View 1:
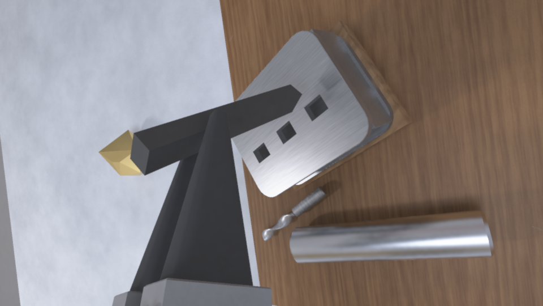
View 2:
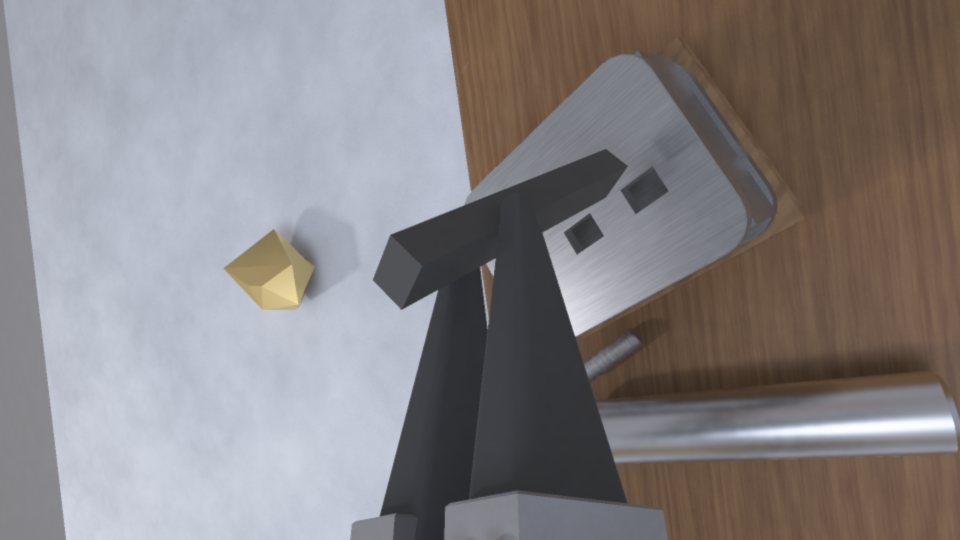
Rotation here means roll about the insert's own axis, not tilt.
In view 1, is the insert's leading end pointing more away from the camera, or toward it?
away
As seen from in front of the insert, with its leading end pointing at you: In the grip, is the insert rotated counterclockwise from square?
no
